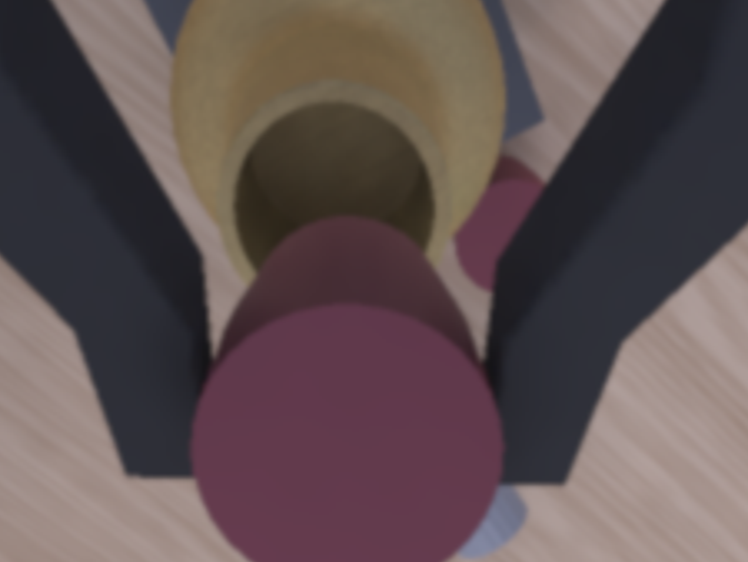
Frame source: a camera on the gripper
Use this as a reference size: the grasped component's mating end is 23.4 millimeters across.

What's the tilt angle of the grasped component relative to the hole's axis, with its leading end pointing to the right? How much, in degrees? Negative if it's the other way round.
0.0
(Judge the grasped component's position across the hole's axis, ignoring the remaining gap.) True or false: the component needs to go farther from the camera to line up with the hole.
True
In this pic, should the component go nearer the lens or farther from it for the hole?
Farther
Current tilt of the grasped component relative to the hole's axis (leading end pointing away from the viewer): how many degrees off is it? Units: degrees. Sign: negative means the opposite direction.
0.0
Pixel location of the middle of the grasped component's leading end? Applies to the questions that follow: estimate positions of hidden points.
[348, 318]
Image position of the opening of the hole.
[334, 212]
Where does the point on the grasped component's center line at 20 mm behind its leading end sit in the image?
[347, 404]
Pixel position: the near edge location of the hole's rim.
[336, 101]
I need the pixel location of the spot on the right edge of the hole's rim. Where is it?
[434, 216]
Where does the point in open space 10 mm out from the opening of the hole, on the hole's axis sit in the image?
[333, 239]
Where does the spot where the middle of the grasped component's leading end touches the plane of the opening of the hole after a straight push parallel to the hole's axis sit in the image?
[349, 207]
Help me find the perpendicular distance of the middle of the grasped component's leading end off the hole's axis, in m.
0.0019 m
